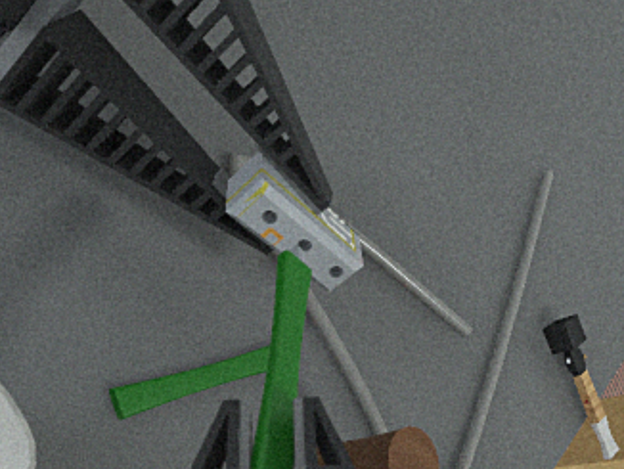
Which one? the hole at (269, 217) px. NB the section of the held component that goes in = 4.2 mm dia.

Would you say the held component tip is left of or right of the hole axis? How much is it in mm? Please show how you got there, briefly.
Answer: Tip at [296, 250], hole at [269, 217]
Gap along the axis ≈ 17.8 mm
Pushed straight in, it lands at [294, 214]
Its miss has a component of 25.2 px right
Scale that way ≈ 3.31 px/mm
Offset = 25.2 / 3.31 = 7.6 mm
Answer: right, 7.6 mm
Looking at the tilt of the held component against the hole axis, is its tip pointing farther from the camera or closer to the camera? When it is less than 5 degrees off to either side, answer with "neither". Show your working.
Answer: Tip at [296, 250]
50 mm back along its center line: [281, 380]
If it were straight, that would be at [303, 381]
The difference has a component of 0.2 px closer to the camera
At about 2.82 px/mm, that's 0.2 / 2.82 = 0.1 mm
Its tail end leans asin(0.1 / 50) = 0° that way
Answer: neither
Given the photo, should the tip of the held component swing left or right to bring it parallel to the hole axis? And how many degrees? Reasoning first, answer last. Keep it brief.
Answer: Tip at [296, 250]
50 mm back along its center line: [281, 380]
If it were straight, that would be at [303, 381]
The difference has a component of 21.5 px left
At about 4.26 px/mm, that's 21.5 / 4.26 = 5.0 mm
Its tail end leans asin(5.0 / 50) = 6° that way, so its tip points right
Answer: left, 6 degrees
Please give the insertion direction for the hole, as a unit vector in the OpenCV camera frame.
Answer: [-0.09, -0.76, 0.65]
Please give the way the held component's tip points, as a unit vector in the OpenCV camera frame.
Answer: [0.01, -0.75, 0.66]
